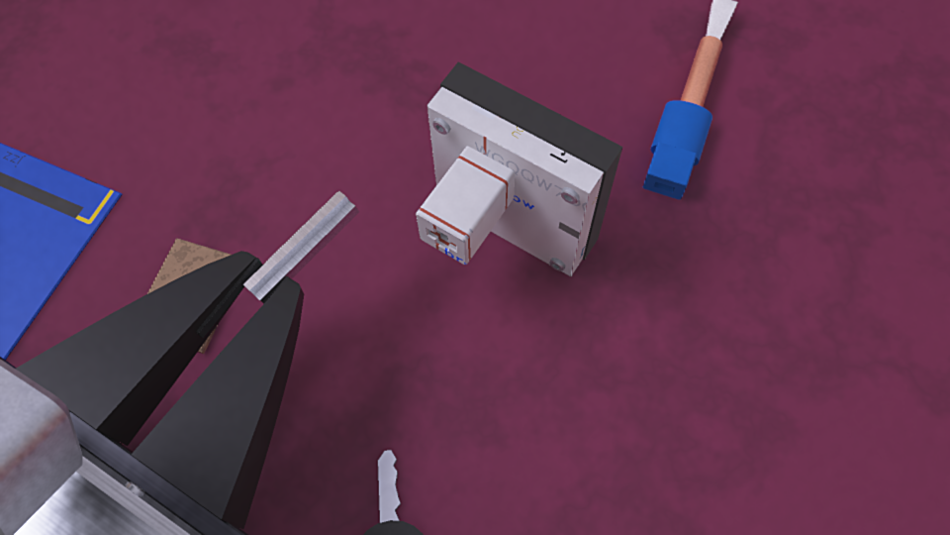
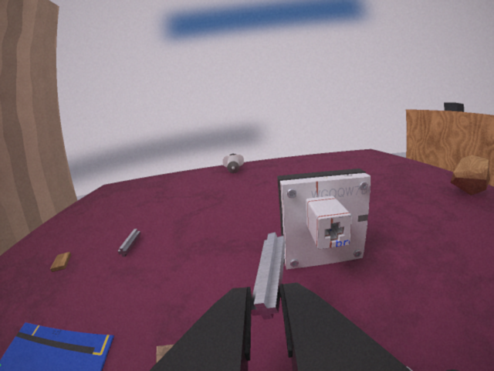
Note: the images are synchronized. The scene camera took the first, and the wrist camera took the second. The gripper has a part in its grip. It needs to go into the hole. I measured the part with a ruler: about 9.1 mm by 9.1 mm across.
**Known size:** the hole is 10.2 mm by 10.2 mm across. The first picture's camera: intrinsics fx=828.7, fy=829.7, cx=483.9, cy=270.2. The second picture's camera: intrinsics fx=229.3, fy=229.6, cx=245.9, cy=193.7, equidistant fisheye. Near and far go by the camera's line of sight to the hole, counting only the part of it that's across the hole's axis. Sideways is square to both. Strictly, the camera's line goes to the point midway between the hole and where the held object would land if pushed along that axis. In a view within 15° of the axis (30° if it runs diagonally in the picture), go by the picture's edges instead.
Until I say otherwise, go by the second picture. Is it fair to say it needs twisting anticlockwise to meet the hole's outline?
No

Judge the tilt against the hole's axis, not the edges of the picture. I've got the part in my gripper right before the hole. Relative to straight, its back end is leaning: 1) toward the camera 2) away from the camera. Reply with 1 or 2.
2

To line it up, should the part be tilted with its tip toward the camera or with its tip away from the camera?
Tilt it 2° with its tip away from the camera.

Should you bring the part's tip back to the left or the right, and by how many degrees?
The left, 11°

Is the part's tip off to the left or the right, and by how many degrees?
The right, 11°

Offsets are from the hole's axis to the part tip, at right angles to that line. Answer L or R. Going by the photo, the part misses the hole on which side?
L

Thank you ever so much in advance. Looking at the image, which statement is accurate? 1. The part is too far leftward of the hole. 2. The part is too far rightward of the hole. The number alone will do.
1

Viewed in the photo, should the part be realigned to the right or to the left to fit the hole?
Right

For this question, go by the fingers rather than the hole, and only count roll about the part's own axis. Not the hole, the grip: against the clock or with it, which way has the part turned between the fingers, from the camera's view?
against

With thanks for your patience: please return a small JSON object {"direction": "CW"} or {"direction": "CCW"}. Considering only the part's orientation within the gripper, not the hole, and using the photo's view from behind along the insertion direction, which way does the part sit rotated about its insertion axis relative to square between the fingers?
{"direction": "CCW"}

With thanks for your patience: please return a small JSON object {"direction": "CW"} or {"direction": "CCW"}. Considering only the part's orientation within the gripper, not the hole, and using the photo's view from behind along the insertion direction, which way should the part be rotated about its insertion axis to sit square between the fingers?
{"direction": "CW"}
